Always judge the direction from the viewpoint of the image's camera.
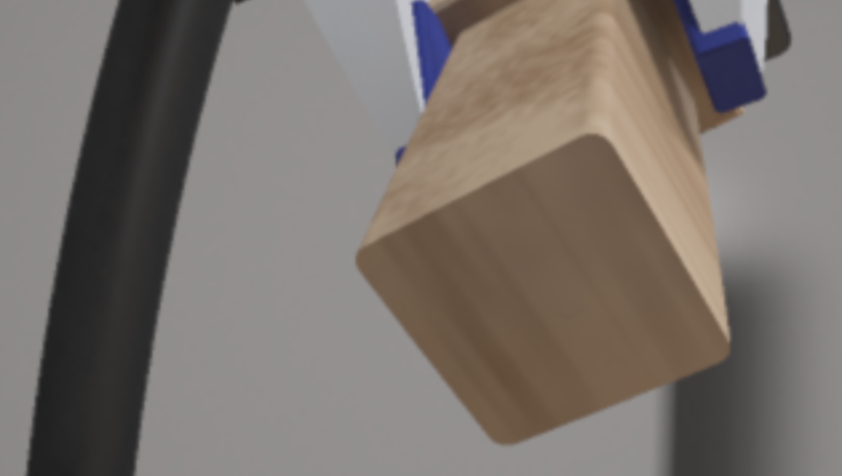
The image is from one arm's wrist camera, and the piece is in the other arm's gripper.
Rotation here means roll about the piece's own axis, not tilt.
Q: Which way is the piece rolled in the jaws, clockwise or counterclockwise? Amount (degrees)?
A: Counterclockwise, 8°
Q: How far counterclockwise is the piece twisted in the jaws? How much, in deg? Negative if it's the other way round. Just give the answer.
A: +8
